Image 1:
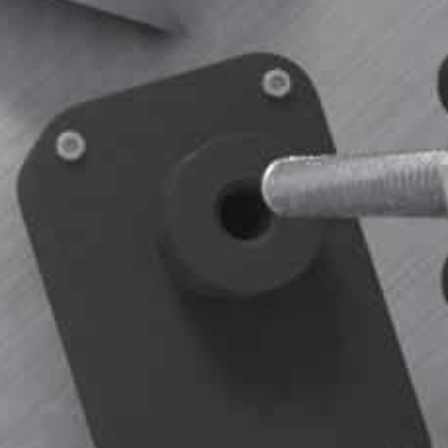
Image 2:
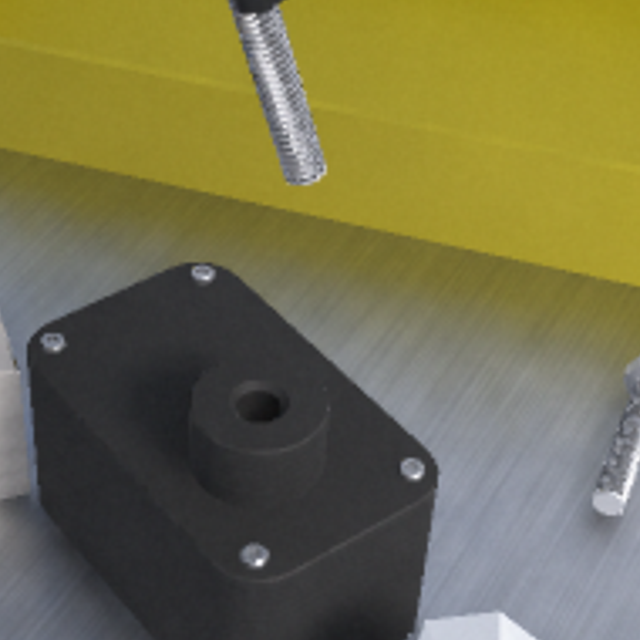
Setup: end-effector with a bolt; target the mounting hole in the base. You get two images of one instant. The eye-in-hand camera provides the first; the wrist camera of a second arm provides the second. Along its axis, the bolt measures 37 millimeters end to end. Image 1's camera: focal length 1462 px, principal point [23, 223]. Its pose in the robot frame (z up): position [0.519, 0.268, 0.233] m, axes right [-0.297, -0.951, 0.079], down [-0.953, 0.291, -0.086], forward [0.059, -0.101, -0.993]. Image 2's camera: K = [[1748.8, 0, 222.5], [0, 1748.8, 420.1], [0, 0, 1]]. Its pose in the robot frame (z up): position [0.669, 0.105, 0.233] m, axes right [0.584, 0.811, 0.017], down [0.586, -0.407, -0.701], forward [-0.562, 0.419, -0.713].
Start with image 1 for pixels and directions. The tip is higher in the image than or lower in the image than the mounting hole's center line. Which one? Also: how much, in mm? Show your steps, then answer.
Tip at [286, 187], mounting hole at [247, 213]
Gap along the axis ≈ 40.7 mm
Pushed straight in, it lands at [204, 222]
Its miss has a component of 8.7 px down in the image
Scale that way ≈ 7.73 px/mm
Offset = 8.7 / 7.73 = 1.1 mm
Answer: Lower, 1.1 mm
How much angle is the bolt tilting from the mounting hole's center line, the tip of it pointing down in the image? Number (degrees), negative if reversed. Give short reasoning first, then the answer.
Tip at [286, 187]
20 mm back along its center line: [403, 183]
If it were straight, that would be at [345, 161]
The difference has a component of 20.6 px down in the image
At about 11.31 px/mm, that's 20.6 / 11.31 = 1.8 mm
Its back end leans asin(1.8 / 20) = 5° that way, so its tip points up in the image
Answer: -5
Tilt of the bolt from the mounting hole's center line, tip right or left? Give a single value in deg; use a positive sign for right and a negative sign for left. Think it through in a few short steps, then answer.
Tip at [286, 187]
20 mm back along its center line: [403, 183]
If it were straight, that would be at [345, 161]
The difference has a component of 60.4 px right
At about 11.13 px/mm, that's 60.4 / 11.13 = 5.4 mm
Its back end leans asin(5.4 / 20) = 16° that way, so its tip points left
Answer: -16
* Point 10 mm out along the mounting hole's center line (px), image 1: [266, 206]
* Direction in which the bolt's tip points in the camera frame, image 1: [-0.35, -0.01, 0.94]
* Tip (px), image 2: [305, 172]
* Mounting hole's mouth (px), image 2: [259, 401]
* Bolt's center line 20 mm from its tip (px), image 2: [268, 50]
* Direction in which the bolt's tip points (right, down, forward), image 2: [0.27, 0.68, 0.69]
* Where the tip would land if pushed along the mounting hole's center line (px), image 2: [291, 388]
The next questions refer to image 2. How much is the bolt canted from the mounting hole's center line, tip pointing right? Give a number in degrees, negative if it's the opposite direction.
17
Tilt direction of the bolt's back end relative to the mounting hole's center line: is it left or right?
Left
